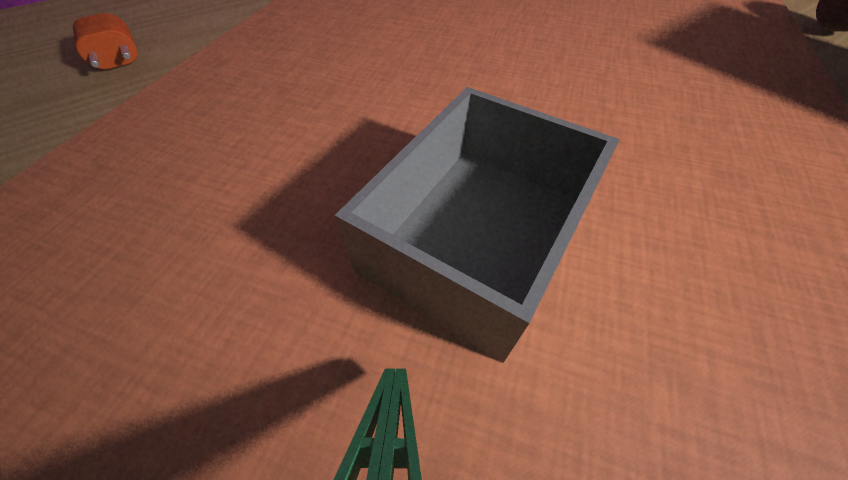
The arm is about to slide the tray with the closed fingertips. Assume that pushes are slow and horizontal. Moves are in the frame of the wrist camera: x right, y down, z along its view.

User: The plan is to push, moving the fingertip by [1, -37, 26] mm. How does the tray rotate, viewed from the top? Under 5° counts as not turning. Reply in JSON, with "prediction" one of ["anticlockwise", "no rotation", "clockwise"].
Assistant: {"prediction": "clockwise"}
